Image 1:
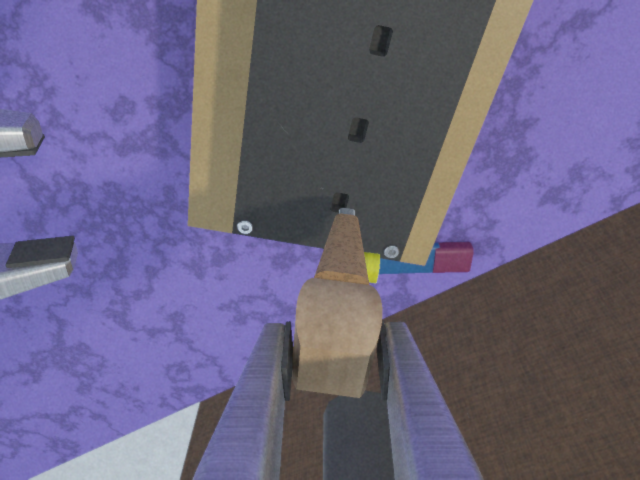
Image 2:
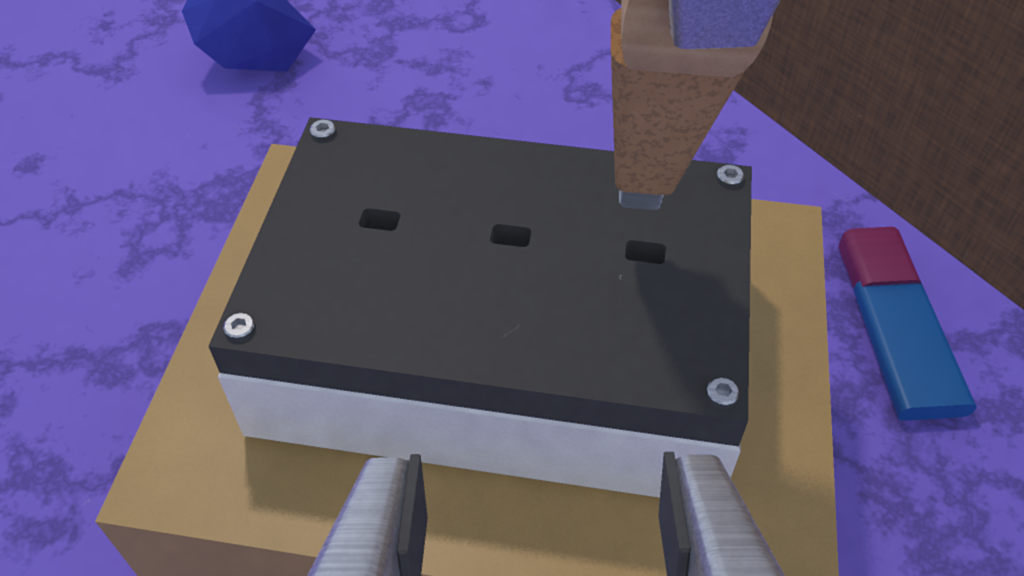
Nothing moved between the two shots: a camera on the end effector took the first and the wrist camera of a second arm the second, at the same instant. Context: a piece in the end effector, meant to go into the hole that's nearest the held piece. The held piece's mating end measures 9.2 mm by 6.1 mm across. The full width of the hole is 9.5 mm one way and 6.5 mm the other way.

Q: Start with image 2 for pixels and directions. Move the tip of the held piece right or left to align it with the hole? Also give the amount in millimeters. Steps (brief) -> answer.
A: Tip at (639, 198), hole at (645, 251)
Gap along the axis ≈ 16.0 mm
Pushed straight in, it lands at (632, 245)
Its miss has a component of 13.7 px left
Scale that way ≈ 4.25 px/mm
Offset = 13.7 / 4.25 = 3.2 mm
=> Right, 3.2 mm
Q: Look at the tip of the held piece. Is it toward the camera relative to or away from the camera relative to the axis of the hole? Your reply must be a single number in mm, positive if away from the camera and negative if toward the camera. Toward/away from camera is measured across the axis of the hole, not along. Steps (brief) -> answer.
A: Image 2: tip at (639, 198), hole at (645, 251)
Image 1: tip at (346, 217), hole at (339, 203)
Let g be the gap along the axis, d the offset away from image 2's camera, and s the offset to the right in image 2
s ≈ -3.2 mm
In image 2 it looks 11.6 mm out along the axis: 0.66 g + 0.75 d + 0.01 s = 11.6
In image 1 it looks 2.3 mm across the axis (right is positive): 0.96 d - 0.28 s = 2.3
Solving: g = 16.0 mm, d = 1.5 mm
=> +1.5
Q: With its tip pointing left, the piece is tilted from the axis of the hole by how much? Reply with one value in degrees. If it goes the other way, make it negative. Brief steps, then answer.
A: Tip at (639, 198)
30 mm back along its center line: (663, 103)
If it were straight, that would be at (654, 94)
The difference has a component of 9.8 px right
At about 5.04 px/mm, that's 9.8 / 5.04 = 1.9 mm
Its back end leans asin(1.9 / 30) = 4° that way, so its tip points left
=> +4
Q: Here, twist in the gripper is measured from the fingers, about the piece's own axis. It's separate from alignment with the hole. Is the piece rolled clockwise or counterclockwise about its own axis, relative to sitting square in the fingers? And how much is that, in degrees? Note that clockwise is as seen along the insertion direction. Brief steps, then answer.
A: Across its tip, its midline runs from (620, 197) to (658, 200)
Square in the fingers, that would run from (620, 199) to (658, 198)
So it's rolled about 7° clockwise
=> Clockwise, 7°
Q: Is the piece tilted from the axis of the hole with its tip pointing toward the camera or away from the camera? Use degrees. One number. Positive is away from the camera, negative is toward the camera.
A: +4
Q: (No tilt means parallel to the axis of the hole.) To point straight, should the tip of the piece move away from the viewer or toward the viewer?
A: toward
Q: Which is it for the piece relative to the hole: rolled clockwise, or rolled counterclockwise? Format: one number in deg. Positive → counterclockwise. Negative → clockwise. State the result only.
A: +6
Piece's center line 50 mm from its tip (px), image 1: (337, 312)
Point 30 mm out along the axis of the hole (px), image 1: (341, 244)
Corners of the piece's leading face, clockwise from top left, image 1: (339, 207), (355, 209), (352, 227), (337, 225)
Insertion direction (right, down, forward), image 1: [0.01, -0.57, 0.82]
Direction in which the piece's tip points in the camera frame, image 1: [0.10, -0.61, 0.79]
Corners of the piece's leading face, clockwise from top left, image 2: (620, 187), (658, 190), (659, 210), (620, 207)
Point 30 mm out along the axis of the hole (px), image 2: (660, 159)
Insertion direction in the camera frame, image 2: [0.00, 0.63, 0.78]
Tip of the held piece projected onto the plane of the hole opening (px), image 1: (345, 197)
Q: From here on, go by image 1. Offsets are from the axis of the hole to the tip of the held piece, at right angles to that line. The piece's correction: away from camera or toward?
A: Away from the camera.
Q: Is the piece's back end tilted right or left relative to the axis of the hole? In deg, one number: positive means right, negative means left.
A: -5
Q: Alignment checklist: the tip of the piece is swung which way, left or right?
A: right
